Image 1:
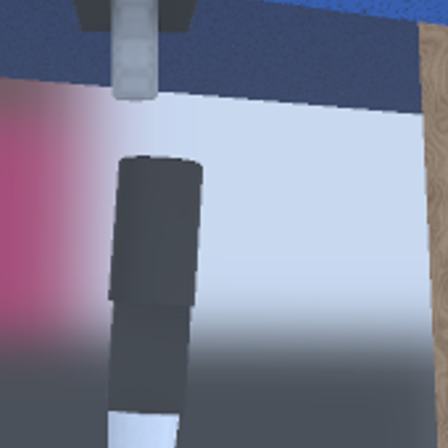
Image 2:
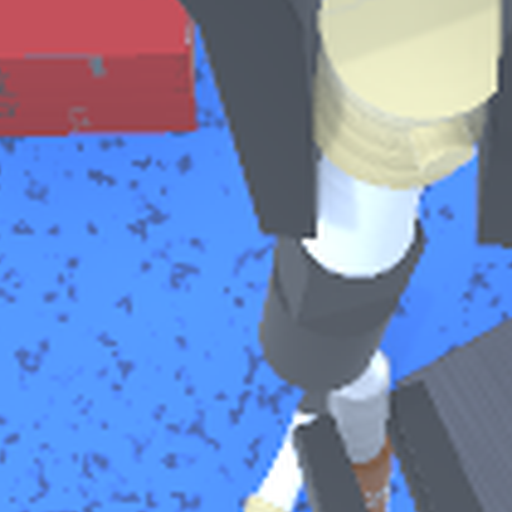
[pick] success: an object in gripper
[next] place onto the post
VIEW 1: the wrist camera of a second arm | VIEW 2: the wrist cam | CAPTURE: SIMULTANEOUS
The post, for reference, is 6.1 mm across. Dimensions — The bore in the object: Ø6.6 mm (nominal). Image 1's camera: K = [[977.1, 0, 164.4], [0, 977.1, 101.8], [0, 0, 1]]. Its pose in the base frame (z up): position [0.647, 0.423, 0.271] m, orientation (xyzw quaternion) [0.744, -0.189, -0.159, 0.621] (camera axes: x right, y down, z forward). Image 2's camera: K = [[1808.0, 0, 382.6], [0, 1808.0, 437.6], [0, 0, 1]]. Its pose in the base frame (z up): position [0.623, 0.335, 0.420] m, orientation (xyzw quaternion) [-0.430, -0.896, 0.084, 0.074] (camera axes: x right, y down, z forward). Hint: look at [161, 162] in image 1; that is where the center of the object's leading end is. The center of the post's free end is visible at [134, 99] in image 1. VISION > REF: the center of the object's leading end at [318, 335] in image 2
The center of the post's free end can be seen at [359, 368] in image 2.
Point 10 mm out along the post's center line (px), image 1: [134, 175]
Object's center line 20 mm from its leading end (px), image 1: [150, 315]
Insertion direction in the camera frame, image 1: [0.00, -1.00, 0.08]
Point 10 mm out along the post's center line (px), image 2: [360, 331]
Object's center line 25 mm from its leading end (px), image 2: [346, 248]
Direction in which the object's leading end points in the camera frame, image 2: [-0.13, 0.23, 0.97]
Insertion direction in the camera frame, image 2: [-0.02, 0.31, 0.95]
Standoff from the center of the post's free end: 8.2 mm
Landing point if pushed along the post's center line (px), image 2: [319, 365]
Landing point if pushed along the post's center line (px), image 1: [161, 100]

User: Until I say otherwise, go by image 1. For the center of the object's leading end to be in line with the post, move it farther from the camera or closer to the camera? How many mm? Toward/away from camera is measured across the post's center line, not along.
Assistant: 1.8 mm closer

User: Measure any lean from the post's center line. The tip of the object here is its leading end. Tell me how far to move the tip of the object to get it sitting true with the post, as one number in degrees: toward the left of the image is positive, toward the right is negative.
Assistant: 4°

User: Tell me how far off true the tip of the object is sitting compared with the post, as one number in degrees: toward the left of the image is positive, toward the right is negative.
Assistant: -4°

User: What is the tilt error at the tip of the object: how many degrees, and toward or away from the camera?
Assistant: 7° away from the camera
